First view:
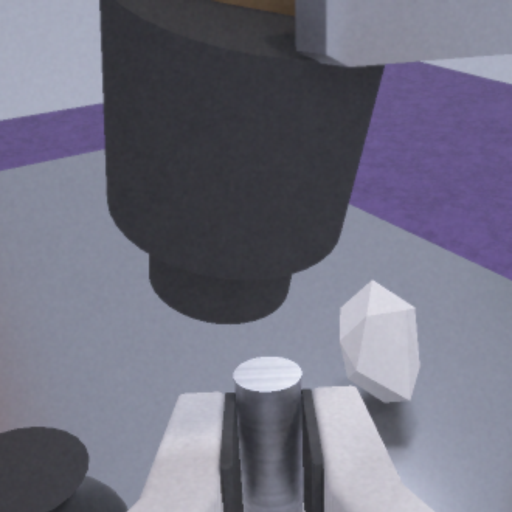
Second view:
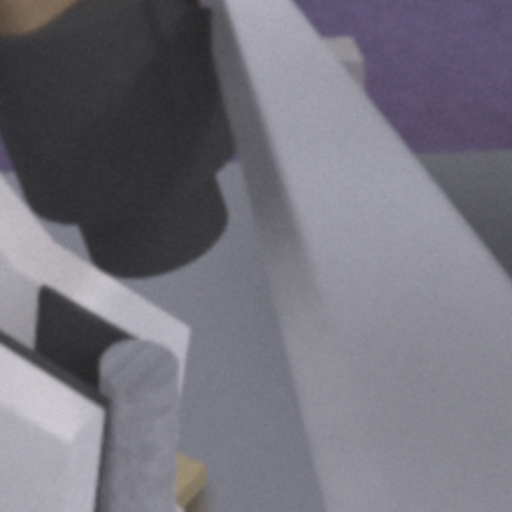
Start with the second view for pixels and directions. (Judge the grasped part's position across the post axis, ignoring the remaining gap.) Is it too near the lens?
No

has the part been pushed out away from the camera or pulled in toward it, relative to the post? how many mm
pushed out away from the camera, 5.5 mm

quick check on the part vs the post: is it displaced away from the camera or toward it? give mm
away from the camera, 5.5 mm

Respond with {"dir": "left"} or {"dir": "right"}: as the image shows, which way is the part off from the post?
{"dir": "right"}

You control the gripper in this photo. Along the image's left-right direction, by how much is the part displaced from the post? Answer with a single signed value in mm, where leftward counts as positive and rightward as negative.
-2.1 mm

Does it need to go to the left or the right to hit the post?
left

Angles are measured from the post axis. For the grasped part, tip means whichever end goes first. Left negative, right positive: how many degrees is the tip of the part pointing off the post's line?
19°

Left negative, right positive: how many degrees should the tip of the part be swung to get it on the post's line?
-19°
